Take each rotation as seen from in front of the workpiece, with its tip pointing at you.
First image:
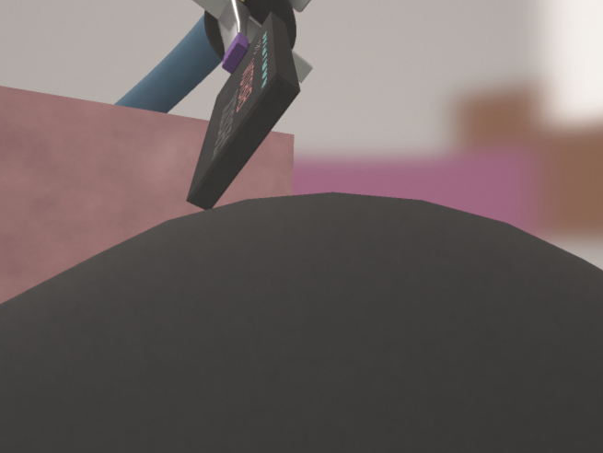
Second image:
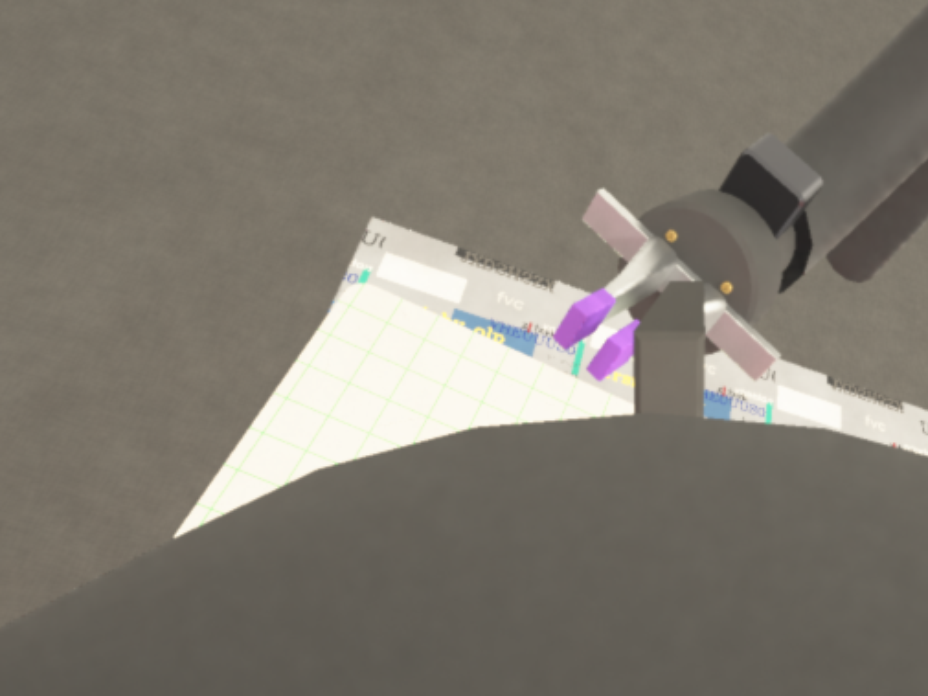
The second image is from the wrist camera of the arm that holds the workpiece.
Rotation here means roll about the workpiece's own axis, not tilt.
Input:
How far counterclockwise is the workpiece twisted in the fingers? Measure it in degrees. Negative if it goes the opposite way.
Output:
-0.1
